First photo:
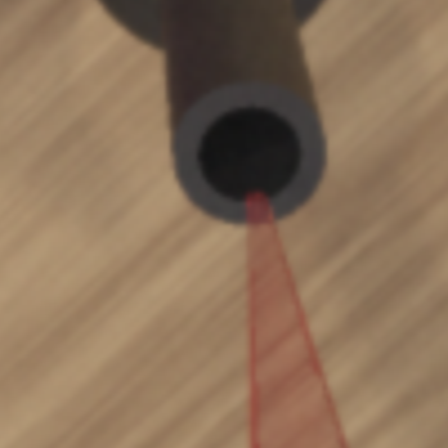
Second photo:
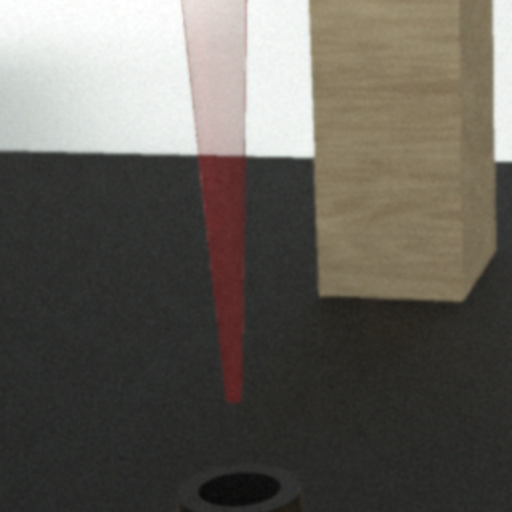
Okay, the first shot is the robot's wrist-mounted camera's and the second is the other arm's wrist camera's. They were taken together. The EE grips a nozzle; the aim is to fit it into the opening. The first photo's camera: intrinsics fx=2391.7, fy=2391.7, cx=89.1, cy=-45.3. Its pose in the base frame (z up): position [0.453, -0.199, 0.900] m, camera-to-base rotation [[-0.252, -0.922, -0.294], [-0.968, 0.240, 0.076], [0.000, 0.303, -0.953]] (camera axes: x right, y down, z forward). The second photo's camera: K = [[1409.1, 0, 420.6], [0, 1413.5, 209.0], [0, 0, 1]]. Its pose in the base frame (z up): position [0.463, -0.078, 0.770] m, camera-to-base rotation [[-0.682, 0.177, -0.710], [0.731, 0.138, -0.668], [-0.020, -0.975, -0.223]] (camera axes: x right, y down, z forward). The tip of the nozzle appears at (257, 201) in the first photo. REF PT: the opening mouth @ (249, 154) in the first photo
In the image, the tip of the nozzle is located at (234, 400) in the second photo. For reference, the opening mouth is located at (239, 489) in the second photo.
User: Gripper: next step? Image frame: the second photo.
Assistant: It's lined up and straight, so slide it straight in.
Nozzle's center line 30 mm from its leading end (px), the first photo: (285, 369)
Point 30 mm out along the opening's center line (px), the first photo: (275, 305)
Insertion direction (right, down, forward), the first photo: [0.00, -0.30, 0.95]
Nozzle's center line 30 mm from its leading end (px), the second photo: (220, 127)
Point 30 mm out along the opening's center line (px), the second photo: (225, 224)
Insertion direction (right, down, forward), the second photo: [0.02, 0.97, 0.22]
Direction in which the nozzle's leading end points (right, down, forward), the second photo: [0.02, 0.97, 0.22]
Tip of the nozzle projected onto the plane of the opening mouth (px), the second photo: (238, 489)
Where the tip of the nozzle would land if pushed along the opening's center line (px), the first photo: (249, 153)
